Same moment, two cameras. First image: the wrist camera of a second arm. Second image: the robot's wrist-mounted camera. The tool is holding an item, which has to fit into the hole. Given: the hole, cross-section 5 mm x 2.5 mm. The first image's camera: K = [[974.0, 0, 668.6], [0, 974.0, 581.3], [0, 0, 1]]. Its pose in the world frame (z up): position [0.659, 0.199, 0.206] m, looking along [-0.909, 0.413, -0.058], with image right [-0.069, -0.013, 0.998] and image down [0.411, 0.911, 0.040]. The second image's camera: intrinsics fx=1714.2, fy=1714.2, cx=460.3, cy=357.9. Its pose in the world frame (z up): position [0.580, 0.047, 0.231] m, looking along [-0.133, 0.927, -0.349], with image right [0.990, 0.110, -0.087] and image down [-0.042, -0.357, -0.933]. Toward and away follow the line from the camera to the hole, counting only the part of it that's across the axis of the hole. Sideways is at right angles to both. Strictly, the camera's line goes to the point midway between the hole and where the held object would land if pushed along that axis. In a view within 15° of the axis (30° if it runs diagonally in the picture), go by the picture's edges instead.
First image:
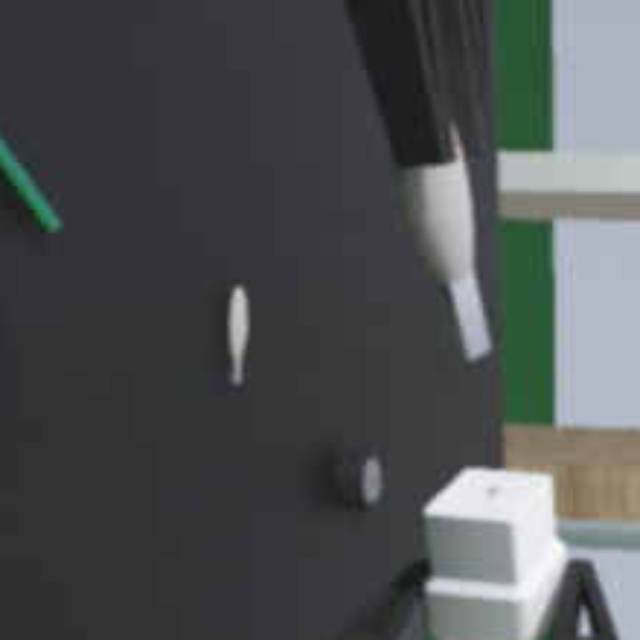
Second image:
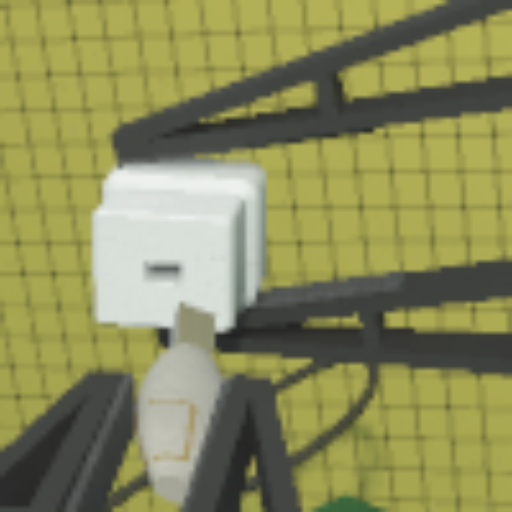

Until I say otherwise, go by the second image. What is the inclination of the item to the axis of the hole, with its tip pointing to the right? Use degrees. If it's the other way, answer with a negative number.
-8.7
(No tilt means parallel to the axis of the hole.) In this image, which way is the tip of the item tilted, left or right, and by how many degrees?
Left, 8.7 degrees
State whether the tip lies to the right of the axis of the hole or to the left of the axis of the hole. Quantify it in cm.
0.59 cm right
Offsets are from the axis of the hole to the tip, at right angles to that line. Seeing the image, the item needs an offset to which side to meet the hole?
The left
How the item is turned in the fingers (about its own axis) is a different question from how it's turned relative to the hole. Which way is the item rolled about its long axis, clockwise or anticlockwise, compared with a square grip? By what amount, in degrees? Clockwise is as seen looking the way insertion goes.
Can't tell exactly from this view: somewhere between 38.0° clockwise and 3.0° clockwise. I'd look again from closer, or from another side.
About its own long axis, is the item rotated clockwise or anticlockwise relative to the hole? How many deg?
Can't tell exactly from this view: somewhere between 33.0° clockwise and 2.0° anticlockwise. I'd look again from closer, or from another side.
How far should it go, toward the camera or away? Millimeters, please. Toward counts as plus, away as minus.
-7.3 mm
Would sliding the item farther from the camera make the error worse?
No
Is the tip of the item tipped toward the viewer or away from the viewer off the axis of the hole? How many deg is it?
1.3° toward
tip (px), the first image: (475, 354)
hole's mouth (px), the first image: (489, 492)
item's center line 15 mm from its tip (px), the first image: (449, 245)
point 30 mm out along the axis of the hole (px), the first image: (469, 302)
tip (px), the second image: (195, 315)
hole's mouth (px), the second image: (162, 273)
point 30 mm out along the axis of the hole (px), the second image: (111, 358)
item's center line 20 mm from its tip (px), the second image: (186, 398)
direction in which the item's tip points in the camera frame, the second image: [-0.09, -0.45, 0.89]
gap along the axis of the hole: 2.49 cm
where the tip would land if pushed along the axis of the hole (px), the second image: (228, 248)
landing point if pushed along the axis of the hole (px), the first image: (492, 516)
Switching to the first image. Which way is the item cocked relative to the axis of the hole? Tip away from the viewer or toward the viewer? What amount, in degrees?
4.5° away
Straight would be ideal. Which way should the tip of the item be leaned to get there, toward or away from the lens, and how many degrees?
Toward the lens, 4.5°
